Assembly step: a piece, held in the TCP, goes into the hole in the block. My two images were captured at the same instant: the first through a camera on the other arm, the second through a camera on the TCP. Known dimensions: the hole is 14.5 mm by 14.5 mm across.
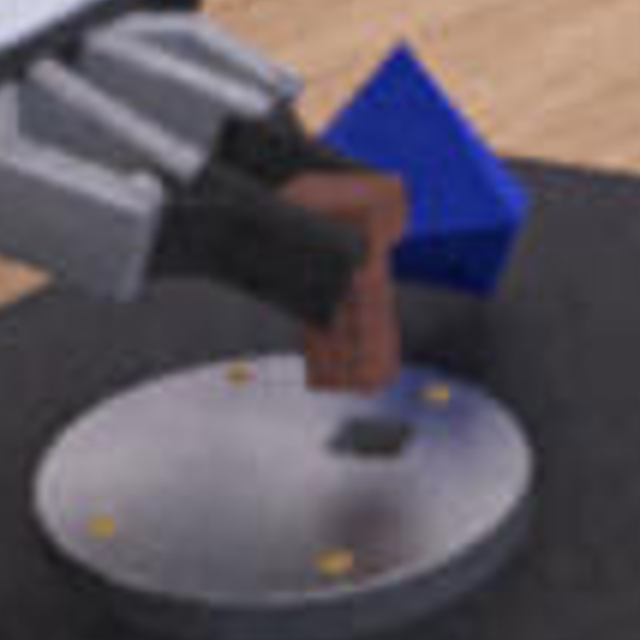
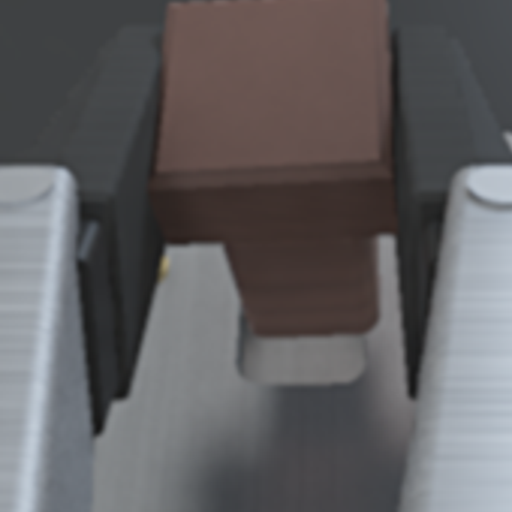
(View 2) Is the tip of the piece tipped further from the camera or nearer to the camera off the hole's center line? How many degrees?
Further, 3.7°
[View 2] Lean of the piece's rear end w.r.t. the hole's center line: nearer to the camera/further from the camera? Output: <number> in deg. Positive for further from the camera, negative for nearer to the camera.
-3.7
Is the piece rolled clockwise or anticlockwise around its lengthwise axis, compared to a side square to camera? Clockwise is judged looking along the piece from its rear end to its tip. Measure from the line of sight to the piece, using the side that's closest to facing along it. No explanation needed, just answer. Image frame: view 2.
Clockwise
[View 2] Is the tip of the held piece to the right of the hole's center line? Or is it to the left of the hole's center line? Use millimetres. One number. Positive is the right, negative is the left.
1.8
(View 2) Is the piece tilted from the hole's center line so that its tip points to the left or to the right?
Right
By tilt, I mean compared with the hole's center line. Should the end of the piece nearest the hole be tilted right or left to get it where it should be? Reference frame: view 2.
left
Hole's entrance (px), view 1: (370, 438)
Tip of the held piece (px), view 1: (353, 378)
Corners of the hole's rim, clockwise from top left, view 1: (345, 415), (420, 423), (397, 461), (318, 452)
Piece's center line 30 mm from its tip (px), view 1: (333, 212)
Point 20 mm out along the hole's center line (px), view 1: (362, 336)
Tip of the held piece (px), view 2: (314, 275)
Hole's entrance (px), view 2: (301, 323)
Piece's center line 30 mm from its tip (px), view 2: (277, 108)
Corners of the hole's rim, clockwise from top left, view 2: (241, 269), (363, 268), (366, 382), (233, 384)
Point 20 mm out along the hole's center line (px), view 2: (293, 223)
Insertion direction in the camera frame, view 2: [0.02, 0.71, 0.71]
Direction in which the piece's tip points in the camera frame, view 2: [0.09, 0.65, 0.75]
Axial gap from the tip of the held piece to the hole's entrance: 12.6 mm
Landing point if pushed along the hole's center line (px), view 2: (318, 335)
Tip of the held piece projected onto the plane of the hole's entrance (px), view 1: (359, 442)
